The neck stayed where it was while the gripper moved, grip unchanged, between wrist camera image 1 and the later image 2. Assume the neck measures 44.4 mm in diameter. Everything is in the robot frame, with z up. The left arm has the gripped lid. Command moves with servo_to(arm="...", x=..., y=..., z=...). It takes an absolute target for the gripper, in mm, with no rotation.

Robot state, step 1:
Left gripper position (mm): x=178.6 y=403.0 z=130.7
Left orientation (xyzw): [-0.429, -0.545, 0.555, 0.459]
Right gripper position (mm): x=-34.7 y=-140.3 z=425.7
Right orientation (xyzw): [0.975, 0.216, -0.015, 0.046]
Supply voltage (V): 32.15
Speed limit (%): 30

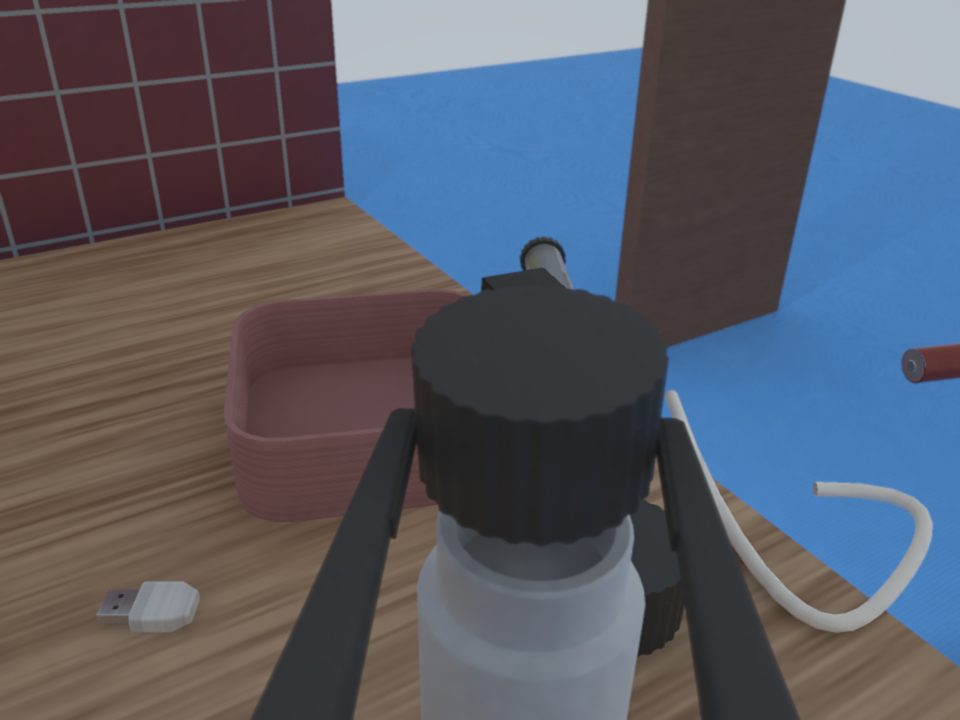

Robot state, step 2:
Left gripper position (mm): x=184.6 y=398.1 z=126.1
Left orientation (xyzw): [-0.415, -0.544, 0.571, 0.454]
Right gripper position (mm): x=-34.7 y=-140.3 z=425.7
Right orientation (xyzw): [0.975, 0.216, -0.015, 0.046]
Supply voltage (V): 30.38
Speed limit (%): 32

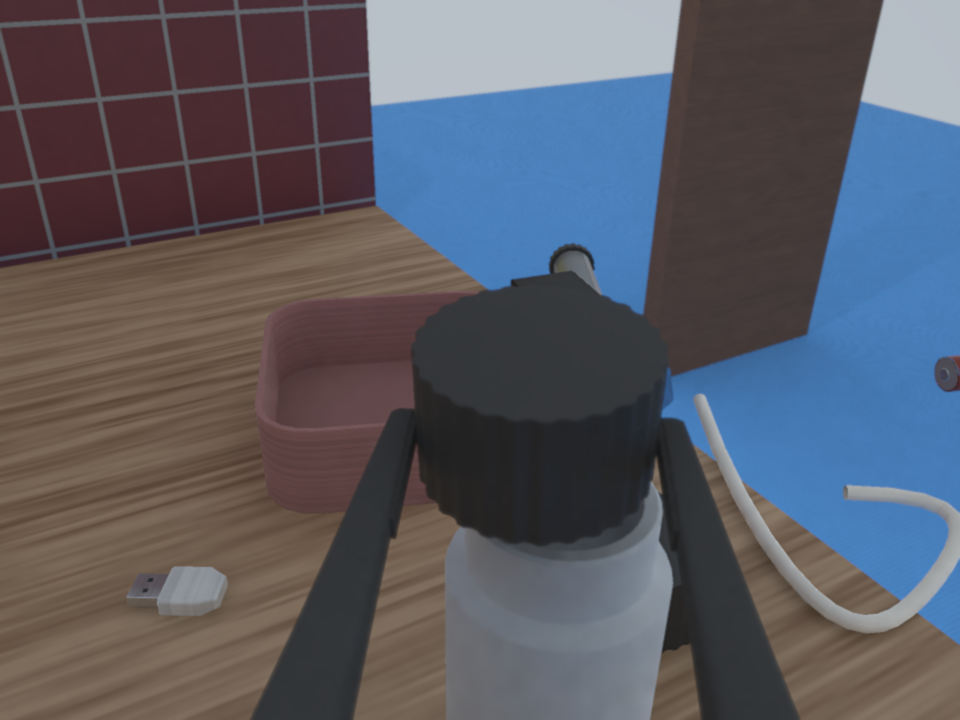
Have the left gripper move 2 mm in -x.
servo_to(arm="left", x=182.6, y=398.1, z=126.1)
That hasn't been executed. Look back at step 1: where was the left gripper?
x=178.6 y=403.0 z=130.7
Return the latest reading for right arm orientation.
[0.975, 0.216, -0.015, 0.046]
